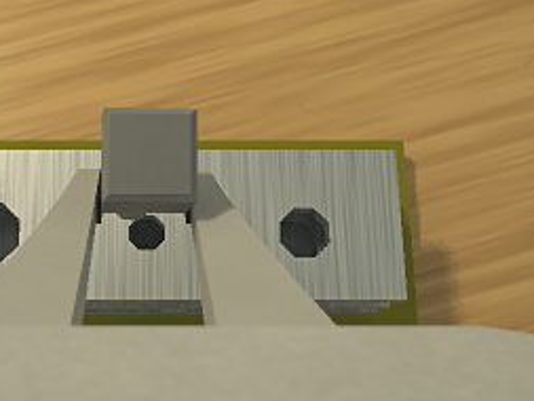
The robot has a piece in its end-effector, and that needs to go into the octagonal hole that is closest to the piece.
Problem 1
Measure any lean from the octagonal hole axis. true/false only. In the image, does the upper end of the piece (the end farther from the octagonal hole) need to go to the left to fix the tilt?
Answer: true
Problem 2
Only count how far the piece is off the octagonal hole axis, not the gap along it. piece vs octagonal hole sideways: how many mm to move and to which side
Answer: 3.5 mm, right
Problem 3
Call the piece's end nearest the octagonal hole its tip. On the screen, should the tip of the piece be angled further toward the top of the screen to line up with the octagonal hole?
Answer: No
